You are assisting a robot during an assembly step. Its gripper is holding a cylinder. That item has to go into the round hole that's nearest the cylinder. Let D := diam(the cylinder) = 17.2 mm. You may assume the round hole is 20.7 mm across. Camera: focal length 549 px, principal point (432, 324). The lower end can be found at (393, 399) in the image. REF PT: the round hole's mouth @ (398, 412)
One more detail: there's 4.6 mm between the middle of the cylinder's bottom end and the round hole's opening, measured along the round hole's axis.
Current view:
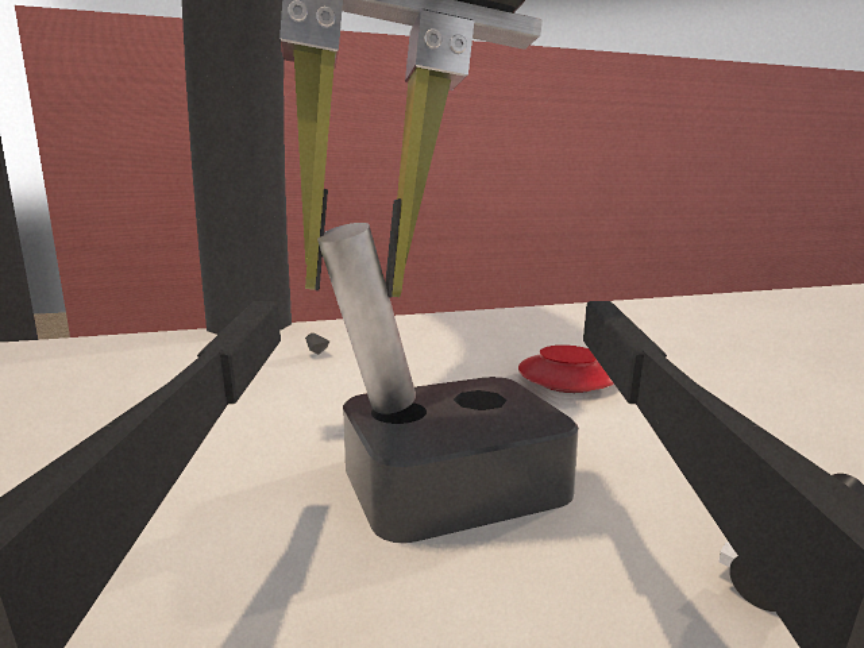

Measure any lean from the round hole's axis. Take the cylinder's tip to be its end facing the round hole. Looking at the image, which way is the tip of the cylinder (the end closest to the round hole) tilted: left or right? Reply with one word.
right
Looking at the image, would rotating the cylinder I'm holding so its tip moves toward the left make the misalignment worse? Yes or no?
No
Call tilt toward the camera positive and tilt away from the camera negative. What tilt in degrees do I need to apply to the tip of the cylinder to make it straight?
+12°
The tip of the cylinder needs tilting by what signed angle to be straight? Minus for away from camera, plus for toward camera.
+12°
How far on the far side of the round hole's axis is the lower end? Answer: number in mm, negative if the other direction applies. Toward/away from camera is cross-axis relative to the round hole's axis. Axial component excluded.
1.1
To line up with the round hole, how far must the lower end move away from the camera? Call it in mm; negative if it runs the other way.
-1.1
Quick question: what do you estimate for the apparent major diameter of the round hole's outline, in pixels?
56
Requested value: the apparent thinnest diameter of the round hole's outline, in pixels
22
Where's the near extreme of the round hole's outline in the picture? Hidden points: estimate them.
(399, 423)
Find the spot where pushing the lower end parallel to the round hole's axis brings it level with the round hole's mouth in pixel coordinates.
(393, 411)
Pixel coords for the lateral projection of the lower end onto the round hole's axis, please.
(398, 400)
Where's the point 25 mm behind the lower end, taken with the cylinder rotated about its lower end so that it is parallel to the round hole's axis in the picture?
(392, 334)
